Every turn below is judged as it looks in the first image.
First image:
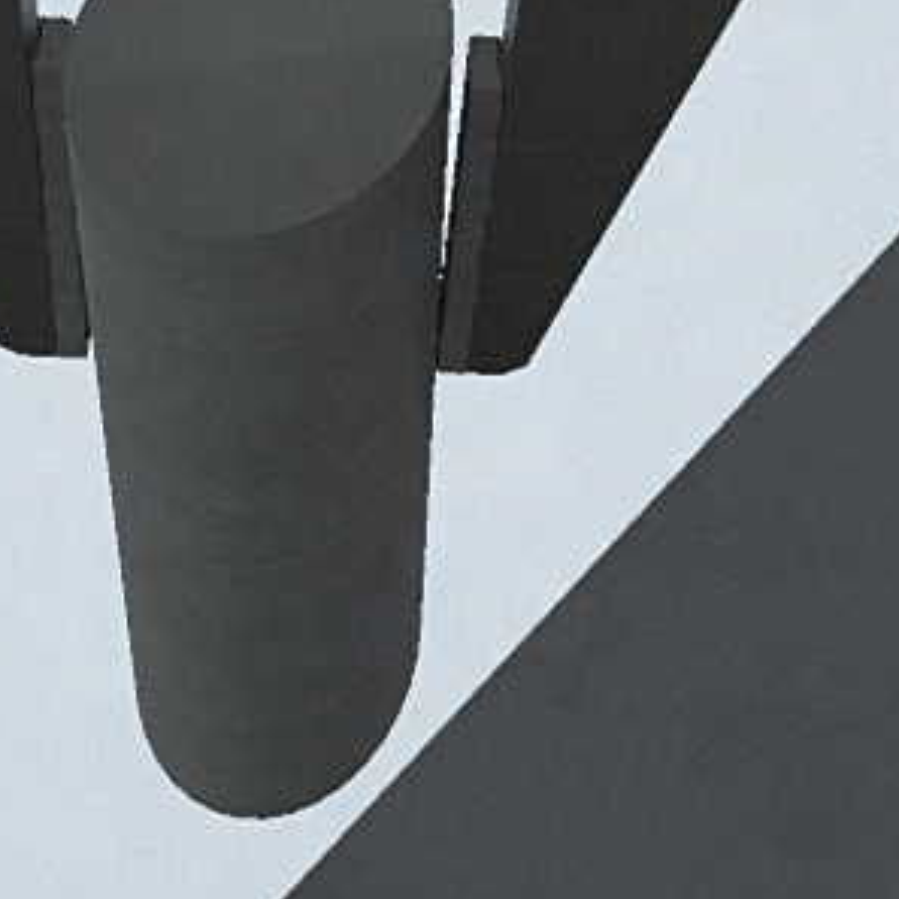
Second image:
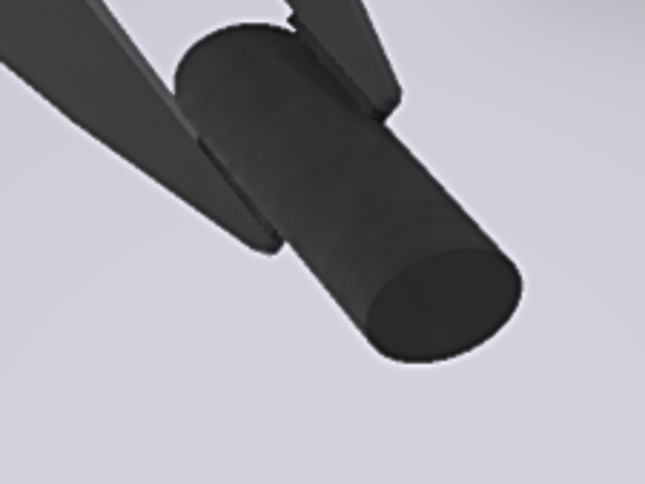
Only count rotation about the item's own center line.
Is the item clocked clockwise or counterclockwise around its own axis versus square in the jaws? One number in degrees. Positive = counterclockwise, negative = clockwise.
-8
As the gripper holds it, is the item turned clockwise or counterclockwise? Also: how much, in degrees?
Clockwise, 8 deg
